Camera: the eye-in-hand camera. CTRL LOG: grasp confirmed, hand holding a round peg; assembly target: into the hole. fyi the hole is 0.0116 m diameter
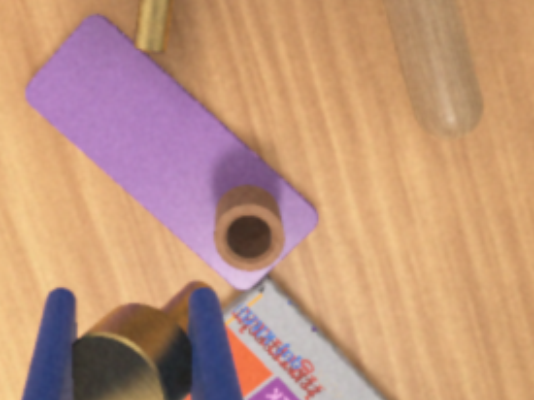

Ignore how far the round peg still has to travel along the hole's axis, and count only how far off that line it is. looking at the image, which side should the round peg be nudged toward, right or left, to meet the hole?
right
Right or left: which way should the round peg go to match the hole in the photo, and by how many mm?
Right, 10.8 mm
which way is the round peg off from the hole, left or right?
left
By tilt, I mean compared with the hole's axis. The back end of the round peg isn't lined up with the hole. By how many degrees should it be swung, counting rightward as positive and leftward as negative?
+20.8°
